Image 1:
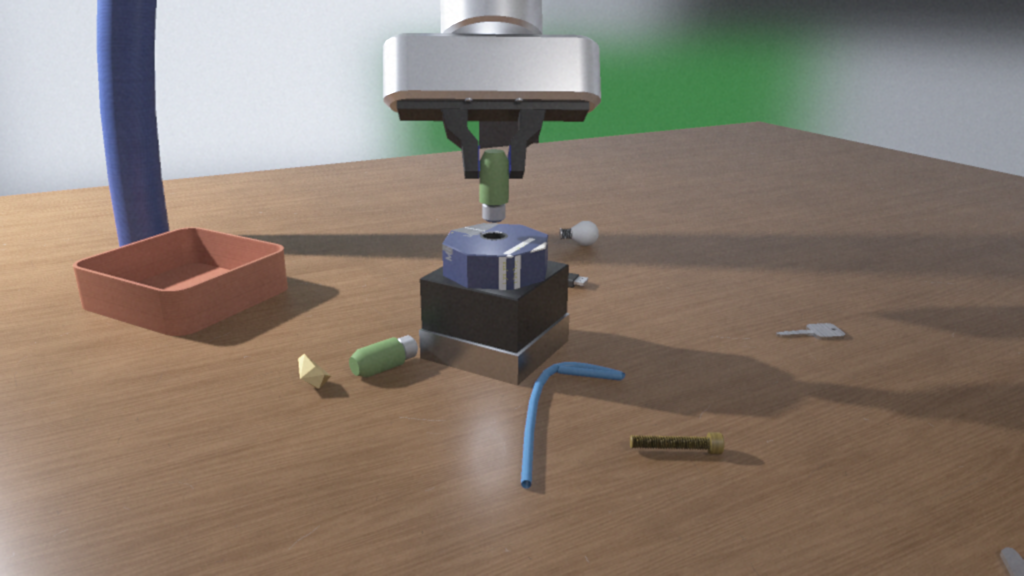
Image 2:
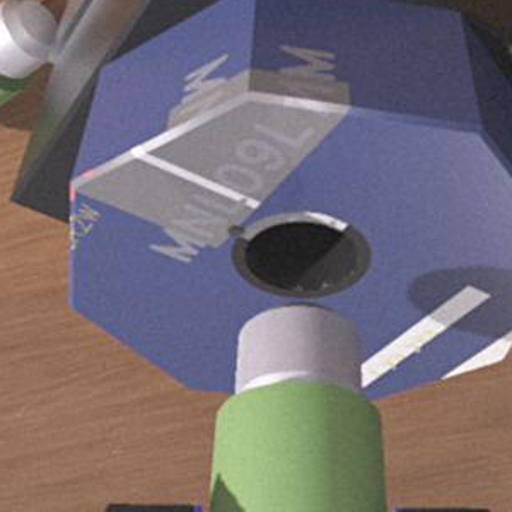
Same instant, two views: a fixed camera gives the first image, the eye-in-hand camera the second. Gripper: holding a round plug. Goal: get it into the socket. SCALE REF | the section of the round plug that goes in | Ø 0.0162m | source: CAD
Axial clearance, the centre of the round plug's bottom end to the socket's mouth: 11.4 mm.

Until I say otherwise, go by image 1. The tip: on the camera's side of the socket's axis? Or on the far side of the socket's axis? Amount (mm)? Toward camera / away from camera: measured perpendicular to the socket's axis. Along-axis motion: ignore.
0.0 mm
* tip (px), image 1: x=493, y=220
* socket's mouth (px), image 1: x=493, y=235
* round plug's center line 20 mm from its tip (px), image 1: x=494, y=192
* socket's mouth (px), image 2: x=301, y=257
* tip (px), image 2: x=299, y=325
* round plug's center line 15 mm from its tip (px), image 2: x=298, y=431
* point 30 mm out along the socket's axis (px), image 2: x=297, y=459
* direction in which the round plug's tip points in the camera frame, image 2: [0.01, -0.68, 0.73]
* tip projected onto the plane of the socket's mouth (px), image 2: x=301, y=257
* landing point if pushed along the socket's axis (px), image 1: x=493, y=235
